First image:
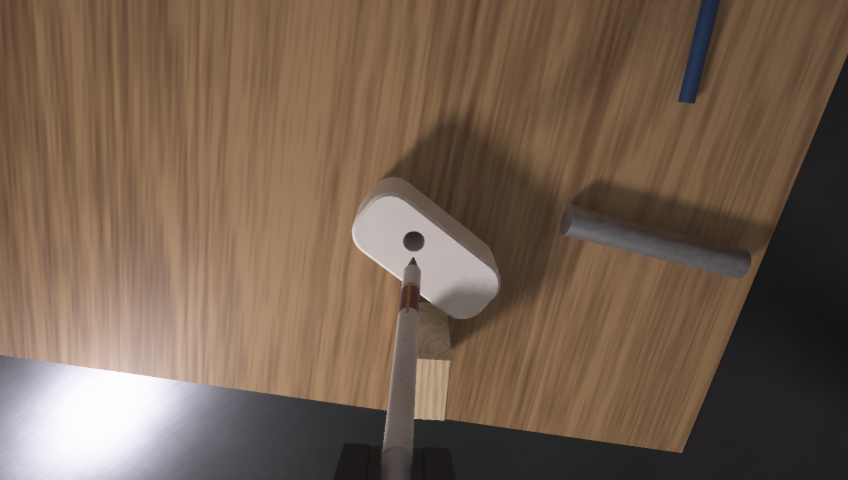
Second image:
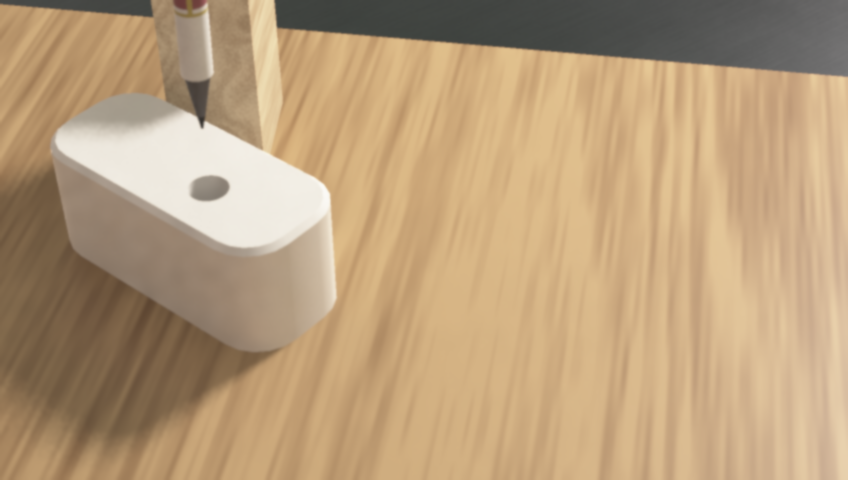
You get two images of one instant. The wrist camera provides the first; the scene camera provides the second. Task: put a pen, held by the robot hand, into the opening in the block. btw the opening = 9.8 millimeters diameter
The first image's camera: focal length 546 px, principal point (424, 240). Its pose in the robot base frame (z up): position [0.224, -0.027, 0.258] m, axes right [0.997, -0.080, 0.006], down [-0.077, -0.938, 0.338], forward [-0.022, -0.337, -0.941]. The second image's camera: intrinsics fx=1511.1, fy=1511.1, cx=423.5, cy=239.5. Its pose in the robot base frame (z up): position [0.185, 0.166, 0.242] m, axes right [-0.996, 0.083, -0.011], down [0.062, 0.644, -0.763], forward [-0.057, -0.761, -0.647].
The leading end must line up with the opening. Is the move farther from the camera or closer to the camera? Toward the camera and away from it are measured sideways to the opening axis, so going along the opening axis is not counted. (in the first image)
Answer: closer

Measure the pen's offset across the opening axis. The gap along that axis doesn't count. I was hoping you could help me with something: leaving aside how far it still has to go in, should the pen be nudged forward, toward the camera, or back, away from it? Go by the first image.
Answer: forward

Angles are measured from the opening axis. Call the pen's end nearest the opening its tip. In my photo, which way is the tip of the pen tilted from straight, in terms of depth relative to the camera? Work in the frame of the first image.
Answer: Toward the camera

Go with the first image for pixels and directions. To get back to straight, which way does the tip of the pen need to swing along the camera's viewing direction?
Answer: Away from the camera

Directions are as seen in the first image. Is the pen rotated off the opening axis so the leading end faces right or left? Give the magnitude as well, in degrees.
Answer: right, 1°

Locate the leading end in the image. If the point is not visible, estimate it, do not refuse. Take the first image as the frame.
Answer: (413, 257)

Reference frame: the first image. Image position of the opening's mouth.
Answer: (413, 241)

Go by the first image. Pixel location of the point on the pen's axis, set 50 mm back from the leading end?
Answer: (408, 317)

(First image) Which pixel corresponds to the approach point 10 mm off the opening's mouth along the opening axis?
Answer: (413, 249)

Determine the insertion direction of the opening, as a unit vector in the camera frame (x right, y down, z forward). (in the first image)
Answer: [-0.01, -0.34, 0.94]

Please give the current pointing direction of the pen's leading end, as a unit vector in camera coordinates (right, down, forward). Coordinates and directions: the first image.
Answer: [0.02, -0.38, 0.93]

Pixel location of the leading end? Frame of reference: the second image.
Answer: (202, 128)

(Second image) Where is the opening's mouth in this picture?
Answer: (208, 188)

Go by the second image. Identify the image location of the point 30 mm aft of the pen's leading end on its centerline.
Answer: (191, 10)

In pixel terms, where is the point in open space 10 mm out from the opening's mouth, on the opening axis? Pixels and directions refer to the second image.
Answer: (204, 153)

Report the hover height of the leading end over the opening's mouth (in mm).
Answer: 15.9 mm

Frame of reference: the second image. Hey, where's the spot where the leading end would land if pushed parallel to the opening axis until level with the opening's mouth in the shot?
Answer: (209, 183)

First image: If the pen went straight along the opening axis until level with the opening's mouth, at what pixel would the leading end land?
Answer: (413, 244)
